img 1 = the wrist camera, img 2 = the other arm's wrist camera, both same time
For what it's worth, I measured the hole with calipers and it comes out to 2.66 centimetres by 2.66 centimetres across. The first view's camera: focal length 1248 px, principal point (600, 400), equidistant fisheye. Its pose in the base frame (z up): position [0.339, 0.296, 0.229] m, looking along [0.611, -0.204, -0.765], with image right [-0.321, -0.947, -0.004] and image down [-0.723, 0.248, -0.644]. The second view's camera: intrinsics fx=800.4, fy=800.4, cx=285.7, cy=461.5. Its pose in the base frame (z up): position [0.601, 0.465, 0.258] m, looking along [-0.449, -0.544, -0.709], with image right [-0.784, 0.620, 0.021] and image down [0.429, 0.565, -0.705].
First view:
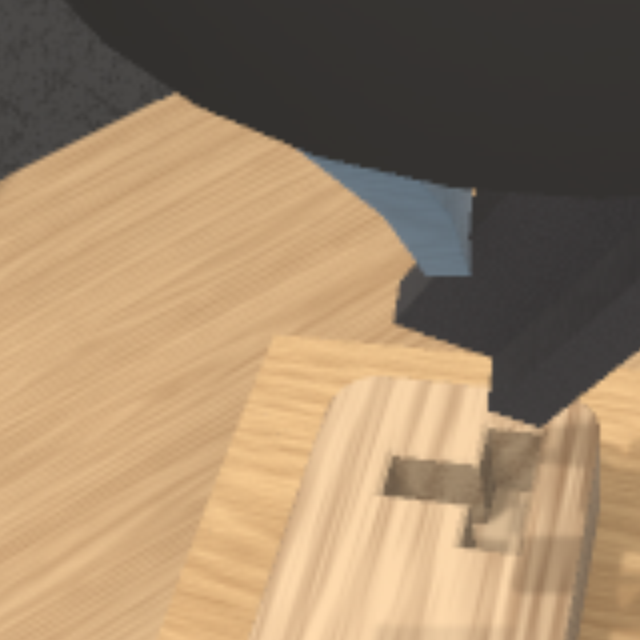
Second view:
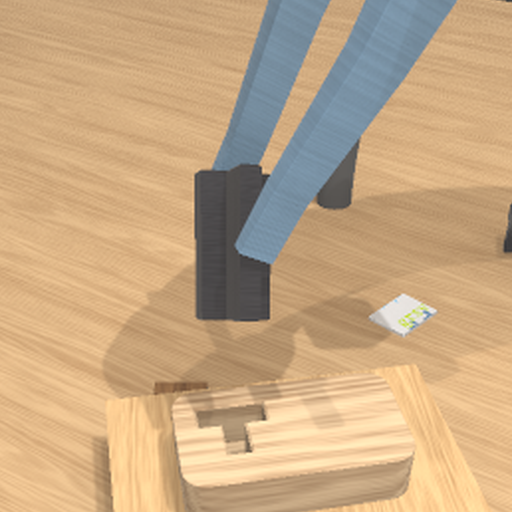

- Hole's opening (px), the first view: (457, 480)
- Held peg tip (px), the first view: (470, 331)
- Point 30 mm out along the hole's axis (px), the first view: (440, 369)
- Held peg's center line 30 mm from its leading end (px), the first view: (572, 231)
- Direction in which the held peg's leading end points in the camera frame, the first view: [-0.52, 0.40, 0.75]
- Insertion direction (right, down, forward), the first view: [0.00, 0.64, 0.76]
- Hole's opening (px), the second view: (234, 427)
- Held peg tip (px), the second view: (239, 320)
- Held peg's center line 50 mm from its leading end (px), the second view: (239, 171)
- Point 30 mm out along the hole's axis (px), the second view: (232, 366)
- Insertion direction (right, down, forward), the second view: [-0.02, 0.70, 0.71]
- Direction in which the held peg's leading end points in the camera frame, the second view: [-0.01, 0.98, 0.20]
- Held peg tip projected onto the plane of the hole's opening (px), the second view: (241, 414)
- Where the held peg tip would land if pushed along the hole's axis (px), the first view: (491, 503)

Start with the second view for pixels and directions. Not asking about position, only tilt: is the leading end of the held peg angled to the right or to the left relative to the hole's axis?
Left

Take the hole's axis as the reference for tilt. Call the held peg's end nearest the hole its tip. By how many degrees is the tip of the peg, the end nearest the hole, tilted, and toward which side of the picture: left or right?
2° to the left

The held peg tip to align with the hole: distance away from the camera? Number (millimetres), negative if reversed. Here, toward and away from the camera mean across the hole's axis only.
-7.6

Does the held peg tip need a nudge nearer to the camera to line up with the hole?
Yes

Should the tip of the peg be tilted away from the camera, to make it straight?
Yes

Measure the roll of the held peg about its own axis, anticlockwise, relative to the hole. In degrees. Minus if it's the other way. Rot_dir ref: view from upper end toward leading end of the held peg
8

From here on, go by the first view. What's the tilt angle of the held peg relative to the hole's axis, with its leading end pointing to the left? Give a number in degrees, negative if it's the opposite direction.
29

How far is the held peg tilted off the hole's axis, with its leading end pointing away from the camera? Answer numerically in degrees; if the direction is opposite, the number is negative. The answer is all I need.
18

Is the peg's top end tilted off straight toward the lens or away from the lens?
Toward the lens, 18 degrees.

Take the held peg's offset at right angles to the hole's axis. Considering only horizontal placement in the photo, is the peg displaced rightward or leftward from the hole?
It's displaced rightward.

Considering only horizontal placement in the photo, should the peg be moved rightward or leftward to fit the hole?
It should be moved leftward.
